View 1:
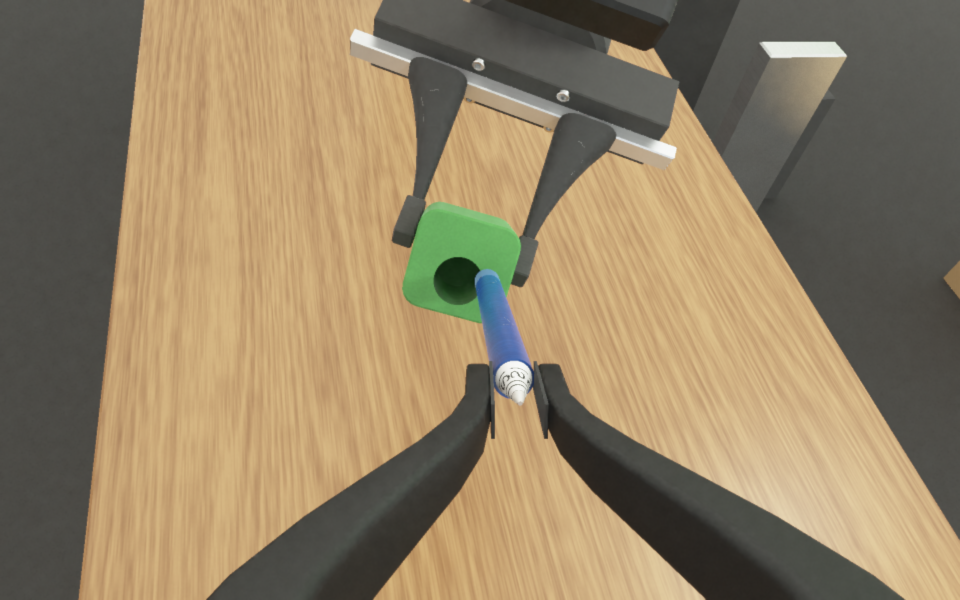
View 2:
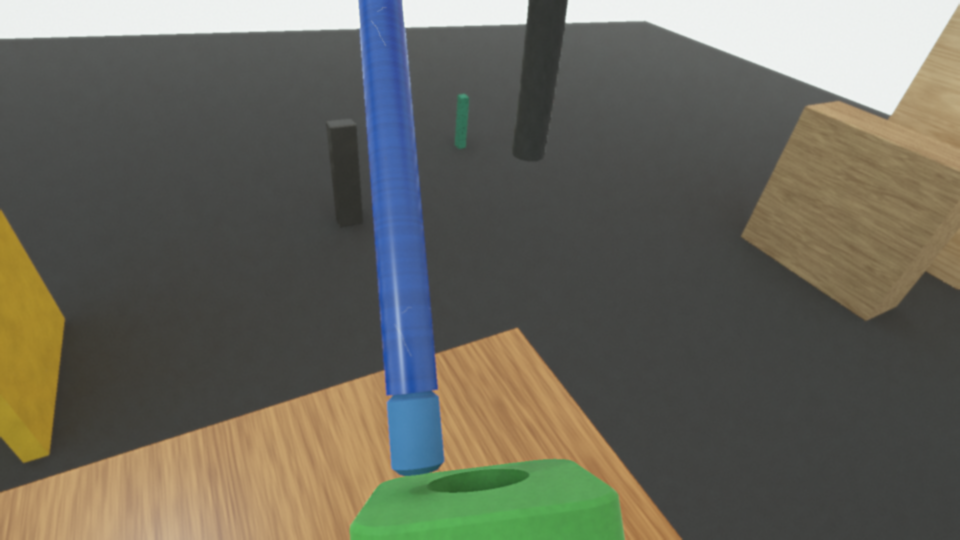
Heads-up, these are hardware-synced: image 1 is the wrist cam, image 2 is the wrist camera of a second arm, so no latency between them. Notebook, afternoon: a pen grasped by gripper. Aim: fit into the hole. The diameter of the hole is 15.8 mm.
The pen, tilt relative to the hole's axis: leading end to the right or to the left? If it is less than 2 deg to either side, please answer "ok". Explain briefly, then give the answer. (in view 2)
Leading end at (418, 471)
50 mm back along its center line: (392, 154)
If it were straight, that would be at (394, 154)
The difference has a component of 1.5 px to the left
At about 6.13 px/mm, that's 1.5 / 6.13 = 0.2 mm
Its back end leans asin(0.2 / 50) = 0° that way
Answer: ok
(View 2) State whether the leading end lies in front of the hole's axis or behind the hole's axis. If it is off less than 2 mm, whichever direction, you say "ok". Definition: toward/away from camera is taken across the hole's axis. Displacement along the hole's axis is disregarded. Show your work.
Leading end at (418, 471), hole at (478, 479)
Gap along the axis ≈ 2.7 mm
Pushed straight in, it lands at (420, 491)
Its miss has a component of 3.9 px toward the viewer
Scale that way ≈ 1.36 px/mm
Offset = 3.9 / 1.36 = 2.9 mm
Answer: In front
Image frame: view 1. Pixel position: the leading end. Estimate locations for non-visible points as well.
(486, 280)
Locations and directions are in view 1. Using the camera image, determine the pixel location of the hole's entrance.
(458, 281)
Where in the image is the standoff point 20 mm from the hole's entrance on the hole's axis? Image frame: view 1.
(458, 292)
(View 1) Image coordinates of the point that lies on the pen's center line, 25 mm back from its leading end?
(491, 296)
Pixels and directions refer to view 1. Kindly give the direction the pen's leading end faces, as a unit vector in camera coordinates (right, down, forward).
[-0.04, -0.21, 0.98]
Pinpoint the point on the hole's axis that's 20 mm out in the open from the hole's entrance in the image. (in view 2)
(465, 349)
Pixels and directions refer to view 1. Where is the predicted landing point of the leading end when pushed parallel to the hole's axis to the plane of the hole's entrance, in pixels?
(486, 279)
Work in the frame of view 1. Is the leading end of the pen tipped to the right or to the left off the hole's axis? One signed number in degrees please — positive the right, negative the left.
0
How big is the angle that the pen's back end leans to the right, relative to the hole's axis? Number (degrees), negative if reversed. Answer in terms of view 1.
0
